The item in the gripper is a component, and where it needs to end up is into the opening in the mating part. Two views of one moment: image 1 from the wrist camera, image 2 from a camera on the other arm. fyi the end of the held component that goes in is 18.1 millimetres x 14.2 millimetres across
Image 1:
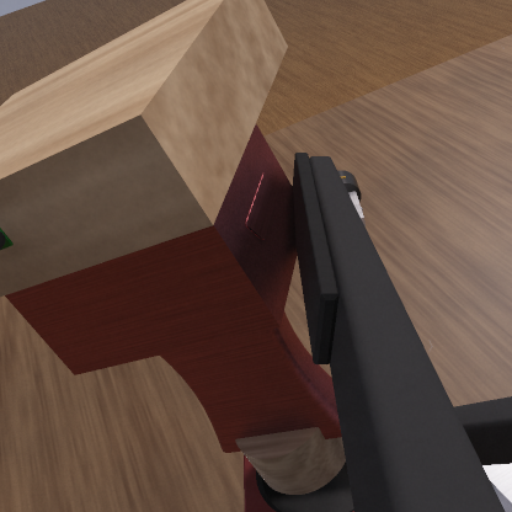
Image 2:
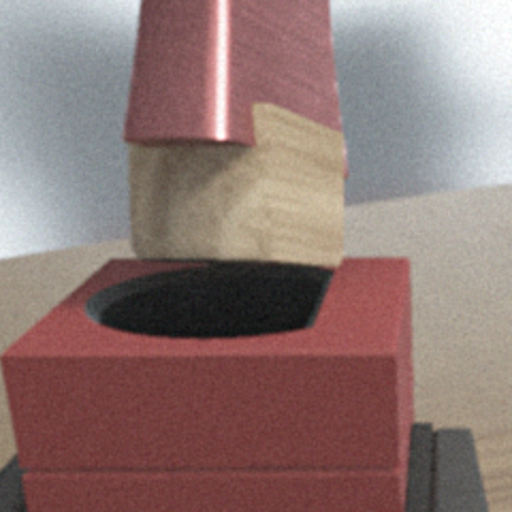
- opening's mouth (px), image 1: (316, 466)
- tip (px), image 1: (306, 452)
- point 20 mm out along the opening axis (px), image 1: (295, 388)
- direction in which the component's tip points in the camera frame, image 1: [0.50, 0.76, 0.41]
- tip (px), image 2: (250, 262)
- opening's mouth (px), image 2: (232, 297)
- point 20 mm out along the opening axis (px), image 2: (206, 23)
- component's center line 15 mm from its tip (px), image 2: (247, 63)
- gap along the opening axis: 2.4 mm
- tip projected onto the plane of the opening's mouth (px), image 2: (252, 292)
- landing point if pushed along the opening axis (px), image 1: (308, 460)
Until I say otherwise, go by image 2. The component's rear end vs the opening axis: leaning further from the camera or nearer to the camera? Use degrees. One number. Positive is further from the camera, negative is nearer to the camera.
15
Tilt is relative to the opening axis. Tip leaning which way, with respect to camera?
Toward the camera.
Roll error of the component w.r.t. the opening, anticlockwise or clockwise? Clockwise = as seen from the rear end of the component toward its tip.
clockwise
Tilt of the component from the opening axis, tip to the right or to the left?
left
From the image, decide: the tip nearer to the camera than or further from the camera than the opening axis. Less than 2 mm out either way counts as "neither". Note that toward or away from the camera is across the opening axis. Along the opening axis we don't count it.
neither
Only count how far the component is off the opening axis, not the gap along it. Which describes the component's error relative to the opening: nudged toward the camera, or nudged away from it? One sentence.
It's nudged away from the camera.
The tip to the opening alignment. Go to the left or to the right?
left
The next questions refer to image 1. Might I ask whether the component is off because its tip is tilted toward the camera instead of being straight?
Yes
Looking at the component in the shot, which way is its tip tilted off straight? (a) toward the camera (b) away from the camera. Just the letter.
a
